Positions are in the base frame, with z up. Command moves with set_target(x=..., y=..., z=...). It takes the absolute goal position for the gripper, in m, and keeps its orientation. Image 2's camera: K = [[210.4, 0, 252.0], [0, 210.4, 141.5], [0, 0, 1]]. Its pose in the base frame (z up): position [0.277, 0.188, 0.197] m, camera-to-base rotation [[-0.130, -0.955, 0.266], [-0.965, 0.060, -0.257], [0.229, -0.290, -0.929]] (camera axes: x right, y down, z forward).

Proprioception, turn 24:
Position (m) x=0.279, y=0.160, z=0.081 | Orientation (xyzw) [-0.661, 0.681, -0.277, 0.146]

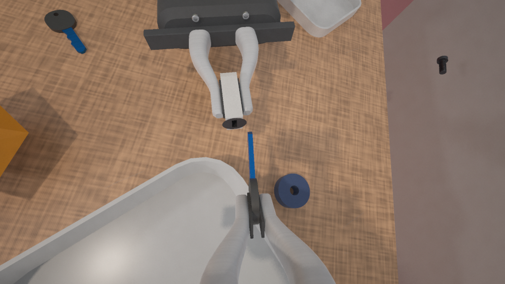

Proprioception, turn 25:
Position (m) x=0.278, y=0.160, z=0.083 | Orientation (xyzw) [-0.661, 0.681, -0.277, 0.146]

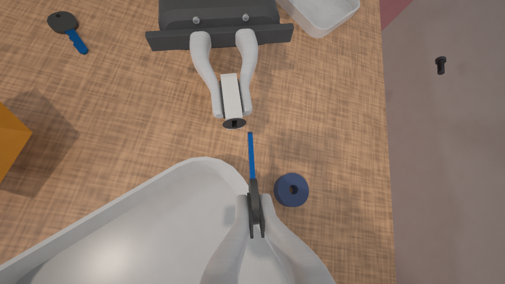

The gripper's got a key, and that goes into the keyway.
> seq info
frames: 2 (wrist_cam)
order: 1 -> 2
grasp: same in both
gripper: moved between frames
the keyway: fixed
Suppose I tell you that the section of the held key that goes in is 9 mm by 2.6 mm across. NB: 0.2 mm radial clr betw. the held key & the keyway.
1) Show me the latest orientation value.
[-0.661, 0.681, -0.277, 0.146]
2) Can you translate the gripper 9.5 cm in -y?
set_target(x=0.278, y=0.065, z=0.083)
